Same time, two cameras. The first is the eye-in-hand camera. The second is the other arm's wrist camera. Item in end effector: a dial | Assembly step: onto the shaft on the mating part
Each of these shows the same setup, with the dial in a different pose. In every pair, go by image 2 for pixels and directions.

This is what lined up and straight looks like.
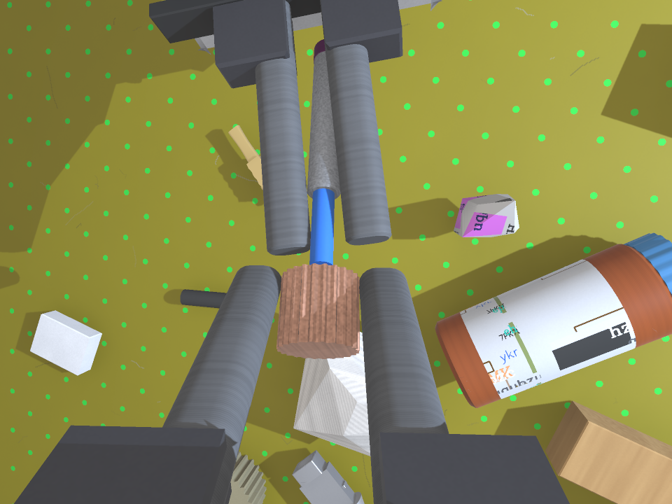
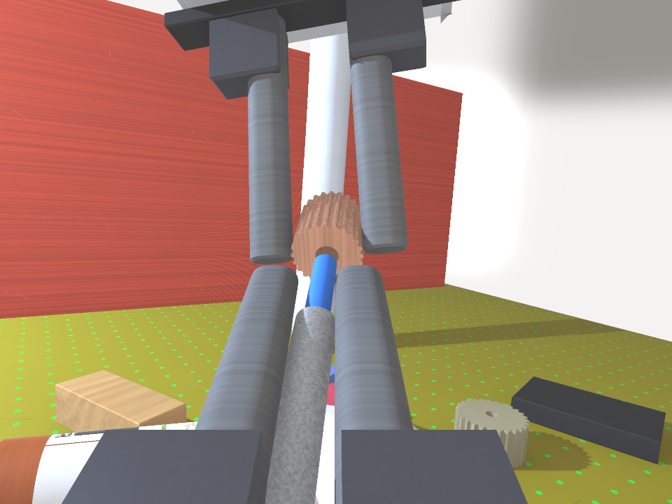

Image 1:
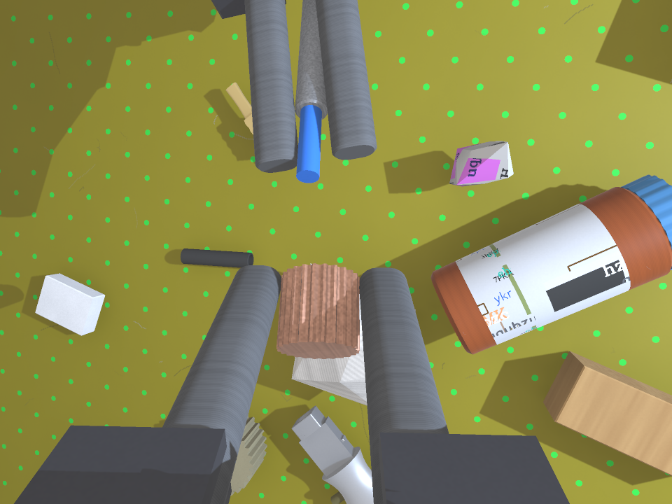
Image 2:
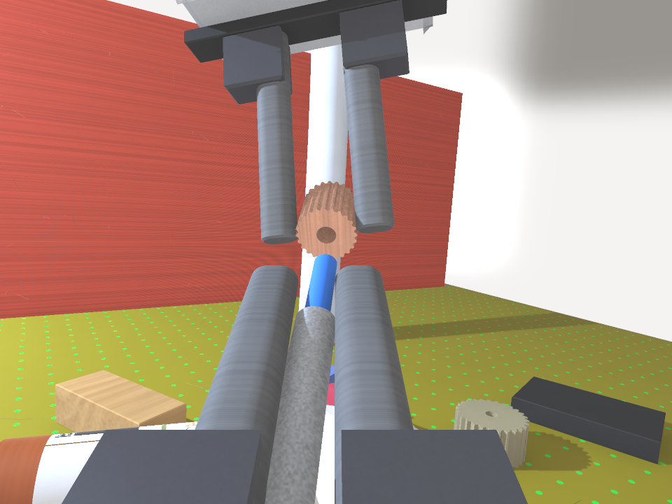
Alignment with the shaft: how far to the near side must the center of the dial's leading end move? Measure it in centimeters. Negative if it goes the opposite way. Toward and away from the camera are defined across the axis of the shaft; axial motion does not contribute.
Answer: 0.90
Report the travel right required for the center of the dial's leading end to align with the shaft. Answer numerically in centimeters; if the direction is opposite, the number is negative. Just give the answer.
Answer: 0.14
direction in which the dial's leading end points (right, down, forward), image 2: [-0.09, 0.58, -0.81]

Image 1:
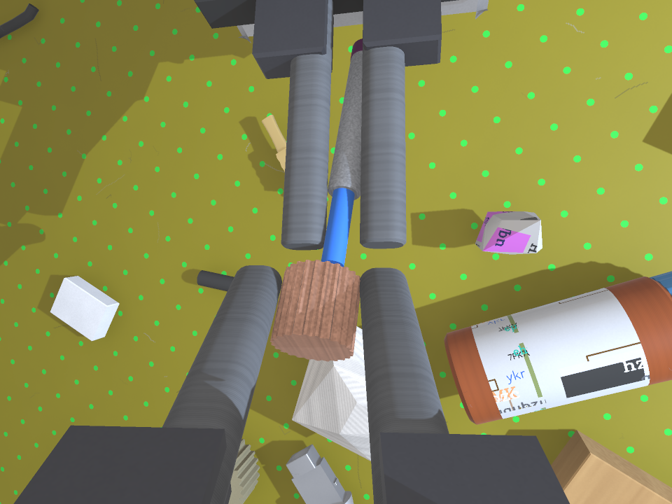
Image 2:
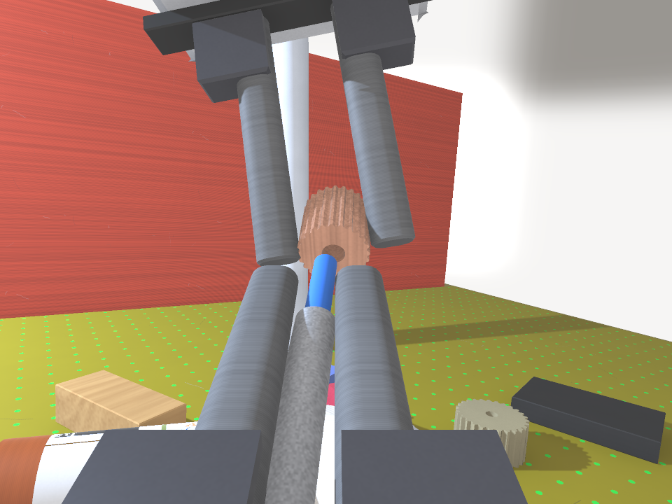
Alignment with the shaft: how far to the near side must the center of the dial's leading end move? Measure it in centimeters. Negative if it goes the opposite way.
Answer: -0.07
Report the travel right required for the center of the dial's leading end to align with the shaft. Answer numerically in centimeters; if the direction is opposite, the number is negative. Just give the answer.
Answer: -0.18
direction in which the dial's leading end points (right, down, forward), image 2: [-0.05, 0.65, -0.76]

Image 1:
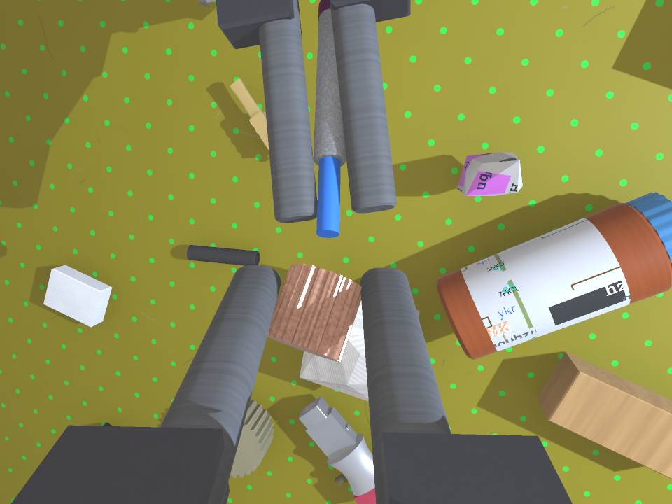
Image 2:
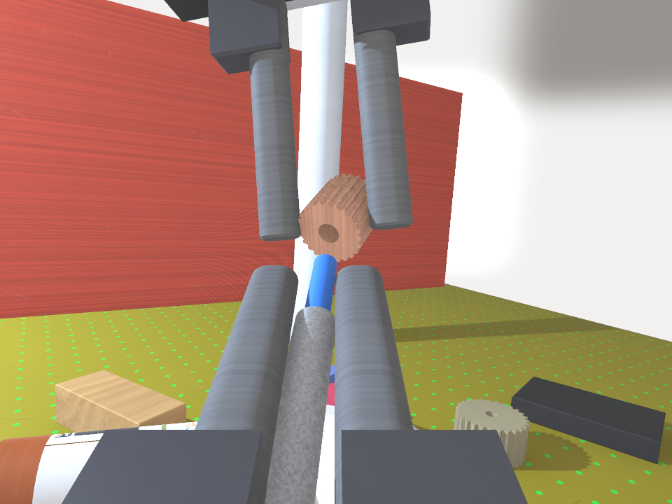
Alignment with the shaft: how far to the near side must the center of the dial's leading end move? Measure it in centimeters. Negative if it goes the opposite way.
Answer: -0.14
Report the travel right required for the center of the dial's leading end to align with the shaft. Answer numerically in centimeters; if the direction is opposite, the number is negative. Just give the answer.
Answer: 0.07
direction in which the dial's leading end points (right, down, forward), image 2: [-0.38, 0.56, -0.73]

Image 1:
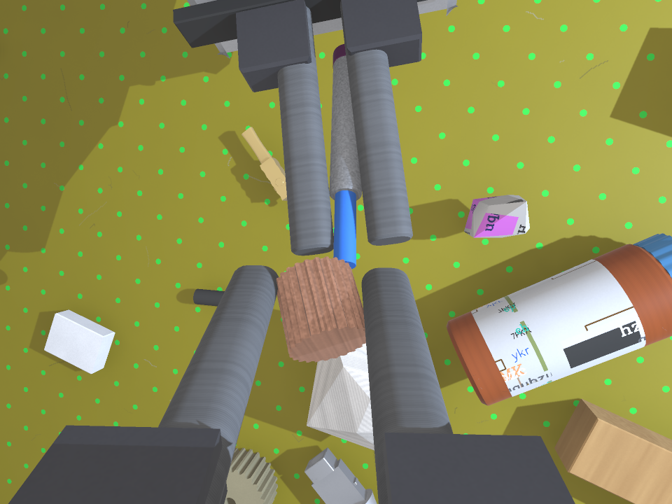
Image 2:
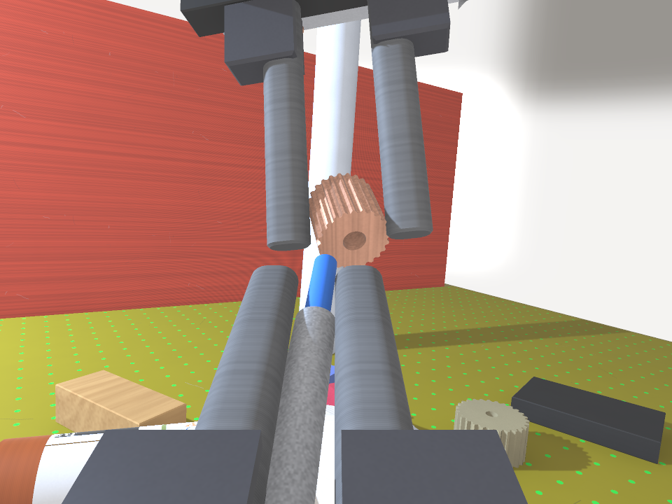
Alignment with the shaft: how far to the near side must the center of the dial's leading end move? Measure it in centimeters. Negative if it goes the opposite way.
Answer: -0.55
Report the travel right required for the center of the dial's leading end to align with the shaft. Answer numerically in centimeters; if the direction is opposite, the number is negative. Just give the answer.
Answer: -0.74
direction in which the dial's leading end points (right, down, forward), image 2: [0.19, 0.64, -0.74]

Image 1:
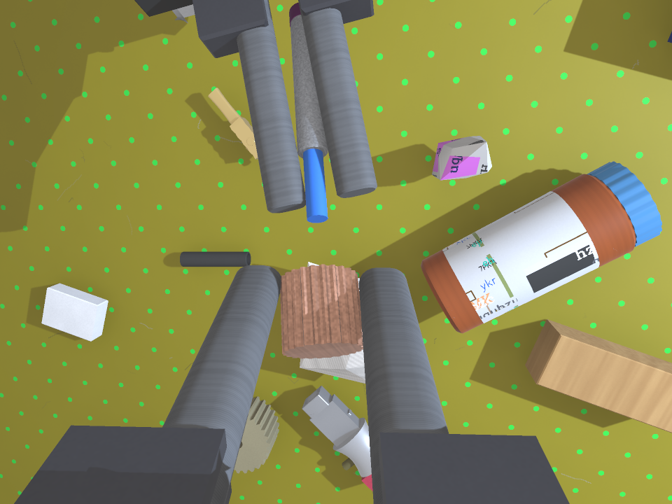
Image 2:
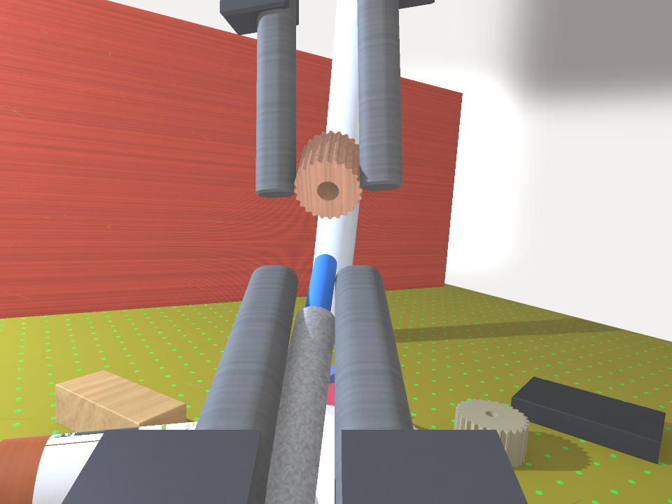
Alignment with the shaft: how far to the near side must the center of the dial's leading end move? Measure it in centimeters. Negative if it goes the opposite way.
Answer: -1.11
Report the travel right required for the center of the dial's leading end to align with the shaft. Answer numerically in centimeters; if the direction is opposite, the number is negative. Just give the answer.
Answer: 0.33
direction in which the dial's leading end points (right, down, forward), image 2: [-0.07, 0.64, -0.76]
